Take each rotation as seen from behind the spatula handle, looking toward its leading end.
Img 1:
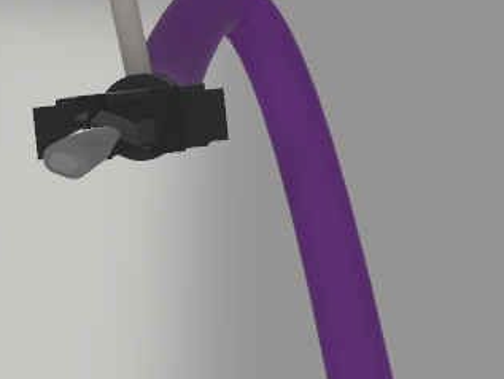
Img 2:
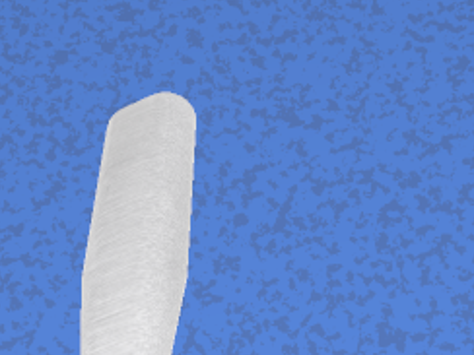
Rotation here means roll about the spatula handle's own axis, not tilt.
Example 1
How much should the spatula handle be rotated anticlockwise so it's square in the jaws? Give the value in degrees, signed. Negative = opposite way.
-26
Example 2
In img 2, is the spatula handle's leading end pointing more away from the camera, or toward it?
away
